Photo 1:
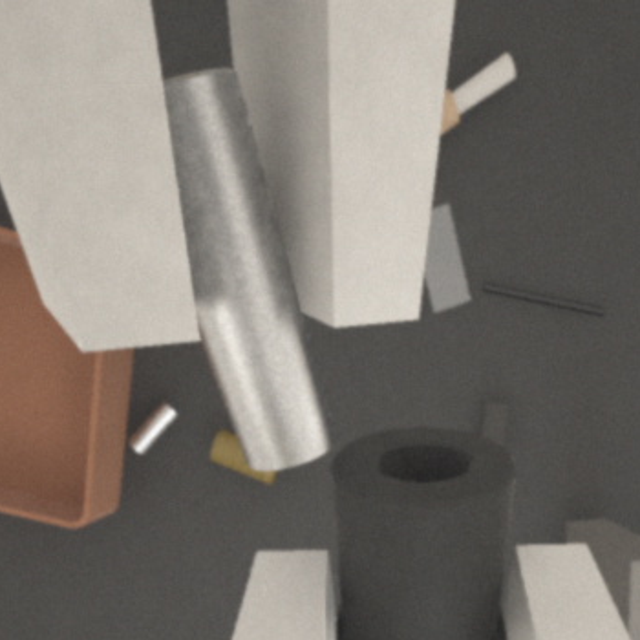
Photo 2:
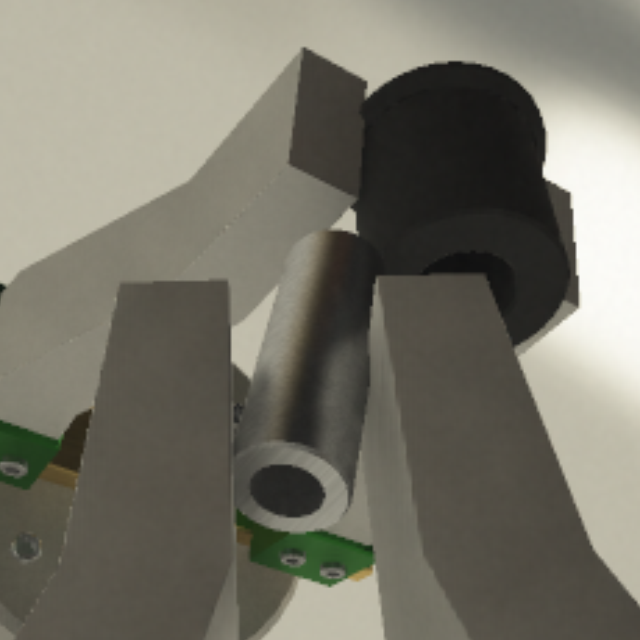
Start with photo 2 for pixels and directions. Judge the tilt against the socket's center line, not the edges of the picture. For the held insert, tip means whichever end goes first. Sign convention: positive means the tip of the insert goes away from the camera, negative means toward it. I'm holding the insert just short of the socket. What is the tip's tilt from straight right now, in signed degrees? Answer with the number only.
8
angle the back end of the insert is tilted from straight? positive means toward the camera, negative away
+8°
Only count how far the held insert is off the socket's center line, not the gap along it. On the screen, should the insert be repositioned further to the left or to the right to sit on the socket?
It should be repositioned further to the right.
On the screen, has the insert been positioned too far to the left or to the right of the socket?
It has been positioned too far to the left.
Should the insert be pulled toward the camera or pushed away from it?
pushed
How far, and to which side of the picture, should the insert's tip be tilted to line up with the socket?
8° to the left
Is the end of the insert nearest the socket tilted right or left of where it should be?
right
